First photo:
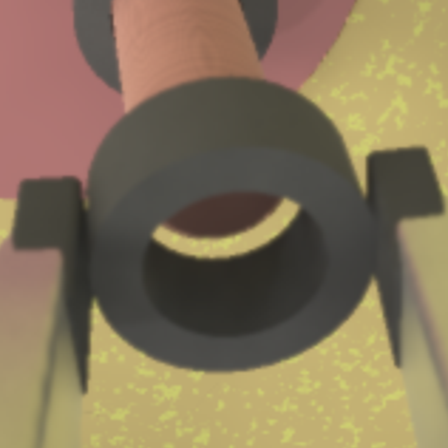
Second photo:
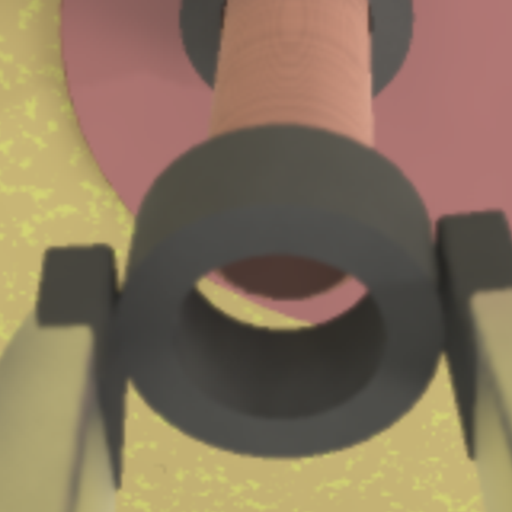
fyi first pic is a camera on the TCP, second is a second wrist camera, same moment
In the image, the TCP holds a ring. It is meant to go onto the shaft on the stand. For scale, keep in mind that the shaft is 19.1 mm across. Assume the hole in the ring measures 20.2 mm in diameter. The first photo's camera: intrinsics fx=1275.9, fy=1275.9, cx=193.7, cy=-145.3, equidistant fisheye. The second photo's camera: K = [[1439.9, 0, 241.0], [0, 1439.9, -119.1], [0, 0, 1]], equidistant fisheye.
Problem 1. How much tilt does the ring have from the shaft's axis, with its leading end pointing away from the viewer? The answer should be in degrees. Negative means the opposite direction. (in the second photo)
3
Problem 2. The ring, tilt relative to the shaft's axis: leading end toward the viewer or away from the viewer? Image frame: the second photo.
Away
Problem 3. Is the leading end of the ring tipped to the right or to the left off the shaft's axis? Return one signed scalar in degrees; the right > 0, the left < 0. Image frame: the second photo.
-1
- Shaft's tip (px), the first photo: (216, 180)
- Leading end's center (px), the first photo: (219, 189)
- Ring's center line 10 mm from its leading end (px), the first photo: (230, 240)
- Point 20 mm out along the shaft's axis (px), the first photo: (240, 279)
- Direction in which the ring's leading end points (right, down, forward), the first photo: [-0.10, -0.34, 0.93]
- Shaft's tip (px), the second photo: (284, 239)
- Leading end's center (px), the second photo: (282, 251)
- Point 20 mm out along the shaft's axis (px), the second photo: (277, 367)
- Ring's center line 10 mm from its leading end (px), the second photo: (280, 310)
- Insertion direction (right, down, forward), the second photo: [0.06, -0.39, 0.92]
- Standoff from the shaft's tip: 2.1 mm
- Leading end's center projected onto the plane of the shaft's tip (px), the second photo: (283, 239)
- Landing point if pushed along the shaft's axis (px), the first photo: (217, 180)
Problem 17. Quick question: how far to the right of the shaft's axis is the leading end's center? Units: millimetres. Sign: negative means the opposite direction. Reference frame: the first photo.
0.1
